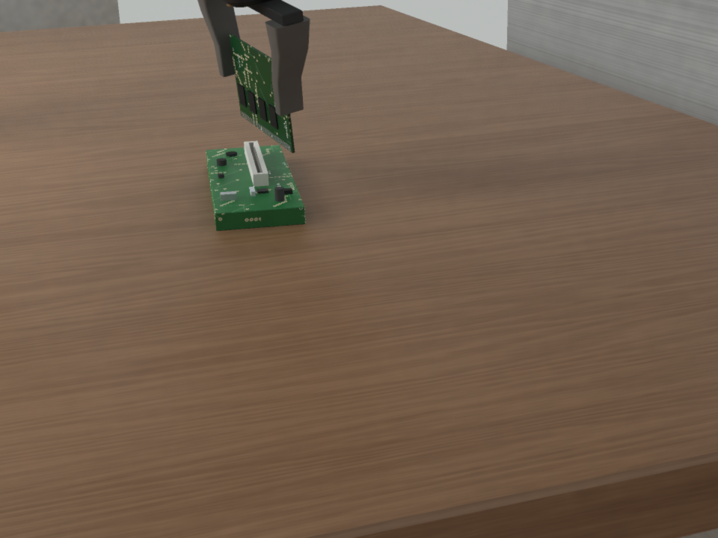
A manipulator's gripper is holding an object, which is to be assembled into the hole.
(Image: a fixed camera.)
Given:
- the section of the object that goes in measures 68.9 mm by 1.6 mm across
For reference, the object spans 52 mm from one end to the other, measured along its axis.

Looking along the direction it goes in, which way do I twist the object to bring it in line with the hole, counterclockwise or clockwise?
Twist it 20° clockwise.

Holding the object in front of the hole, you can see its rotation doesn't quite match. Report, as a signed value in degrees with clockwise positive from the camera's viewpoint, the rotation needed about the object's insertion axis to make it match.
+20 degrees

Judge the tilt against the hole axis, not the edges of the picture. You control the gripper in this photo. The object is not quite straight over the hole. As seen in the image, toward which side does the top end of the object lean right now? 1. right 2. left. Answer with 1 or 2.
2

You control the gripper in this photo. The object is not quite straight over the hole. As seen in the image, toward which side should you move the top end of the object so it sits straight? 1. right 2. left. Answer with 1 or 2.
1

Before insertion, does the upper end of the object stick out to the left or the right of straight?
left

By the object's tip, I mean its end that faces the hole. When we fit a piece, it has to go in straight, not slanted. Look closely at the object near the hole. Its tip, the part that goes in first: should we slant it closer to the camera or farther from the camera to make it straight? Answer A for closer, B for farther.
A

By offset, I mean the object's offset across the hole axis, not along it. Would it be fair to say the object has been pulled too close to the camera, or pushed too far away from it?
pushed

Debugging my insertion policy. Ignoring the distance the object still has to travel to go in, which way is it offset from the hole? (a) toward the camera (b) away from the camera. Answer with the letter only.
b

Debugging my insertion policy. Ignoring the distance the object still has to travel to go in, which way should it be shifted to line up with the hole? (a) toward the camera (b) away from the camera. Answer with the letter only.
a

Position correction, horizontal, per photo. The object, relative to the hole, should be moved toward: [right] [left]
Left

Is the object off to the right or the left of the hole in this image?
The right

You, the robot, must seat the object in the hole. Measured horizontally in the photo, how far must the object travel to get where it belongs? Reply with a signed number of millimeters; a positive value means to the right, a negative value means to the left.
-7.6 mm
